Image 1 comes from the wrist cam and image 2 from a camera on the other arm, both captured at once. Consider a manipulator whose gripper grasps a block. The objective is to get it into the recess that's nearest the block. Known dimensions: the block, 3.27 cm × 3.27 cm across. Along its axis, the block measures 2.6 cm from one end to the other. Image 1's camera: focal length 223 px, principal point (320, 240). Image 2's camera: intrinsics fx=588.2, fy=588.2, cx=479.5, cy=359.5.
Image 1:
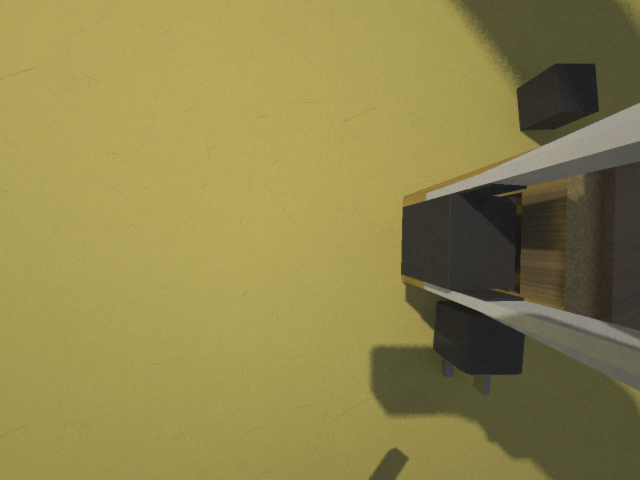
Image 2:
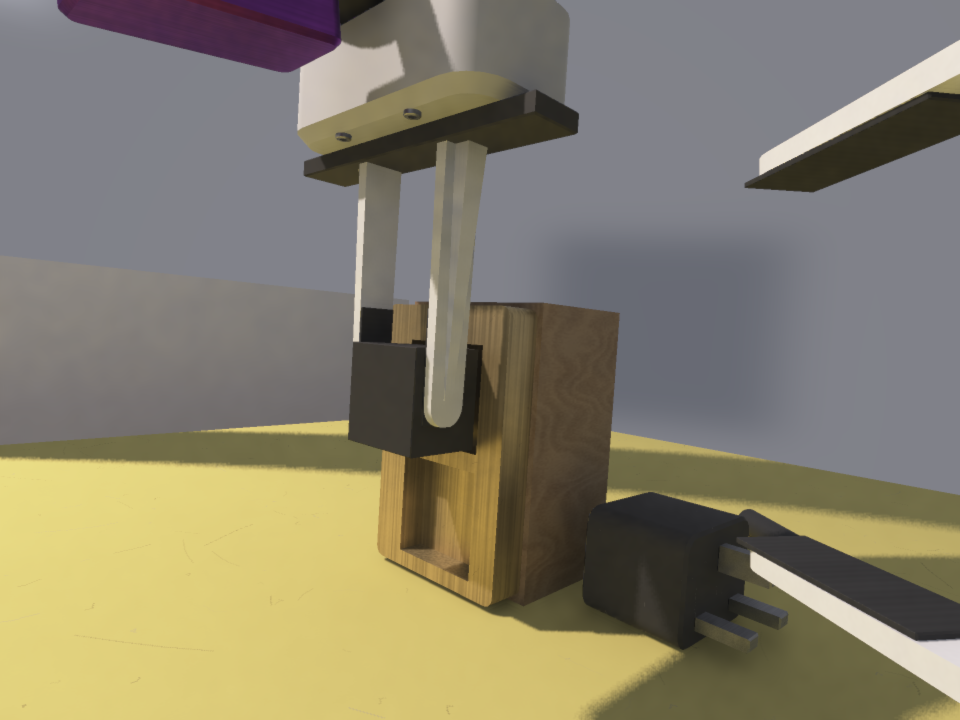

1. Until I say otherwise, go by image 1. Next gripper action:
It's lined up and straight, so guide it straight in.
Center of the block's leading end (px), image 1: (477, 242)
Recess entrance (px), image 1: (478, 242)
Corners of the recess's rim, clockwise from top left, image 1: (449, 206), (522, 192), (519, 294), (447, 276)
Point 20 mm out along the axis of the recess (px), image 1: (435, 241)
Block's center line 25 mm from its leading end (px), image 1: (423, 241)
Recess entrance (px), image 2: (442, 394)
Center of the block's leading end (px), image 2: (441, 394)
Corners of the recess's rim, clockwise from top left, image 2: (411, 339), (483, 345), (476, 455), (406, 437)
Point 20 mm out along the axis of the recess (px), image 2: (395, 395)
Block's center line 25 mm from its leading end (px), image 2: (382, 396)
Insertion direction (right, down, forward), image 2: [0.69, 0.01, 0.72]
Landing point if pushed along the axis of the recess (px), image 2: (442, 394)
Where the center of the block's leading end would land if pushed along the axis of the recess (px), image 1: (478, 242)

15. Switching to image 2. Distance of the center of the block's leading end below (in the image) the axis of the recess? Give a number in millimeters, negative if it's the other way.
0
